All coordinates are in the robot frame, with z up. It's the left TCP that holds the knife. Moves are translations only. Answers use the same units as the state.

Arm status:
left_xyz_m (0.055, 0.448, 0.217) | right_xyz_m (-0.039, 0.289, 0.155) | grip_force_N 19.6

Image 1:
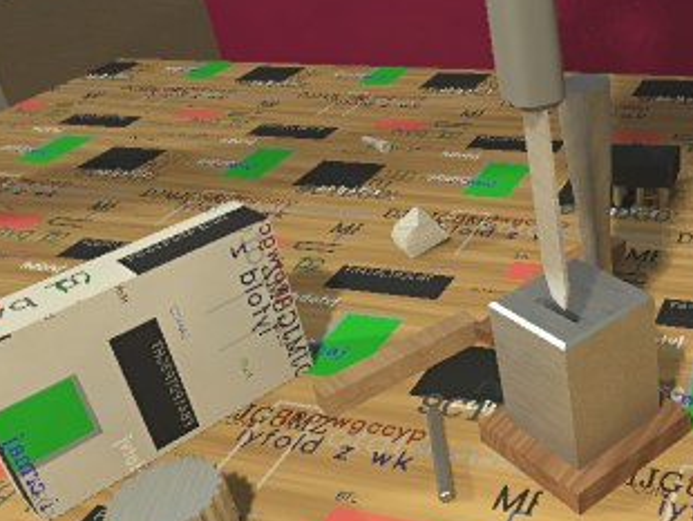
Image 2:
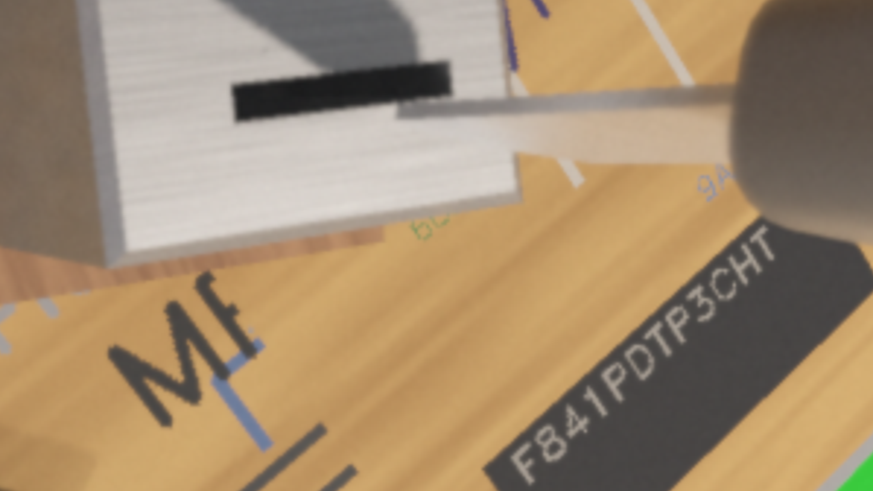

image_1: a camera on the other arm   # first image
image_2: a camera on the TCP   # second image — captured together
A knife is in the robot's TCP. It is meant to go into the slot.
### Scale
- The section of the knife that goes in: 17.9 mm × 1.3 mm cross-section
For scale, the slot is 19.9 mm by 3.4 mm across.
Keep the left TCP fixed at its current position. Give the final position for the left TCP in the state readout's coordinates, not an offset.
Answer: (0.055, 0.448, 0.217)
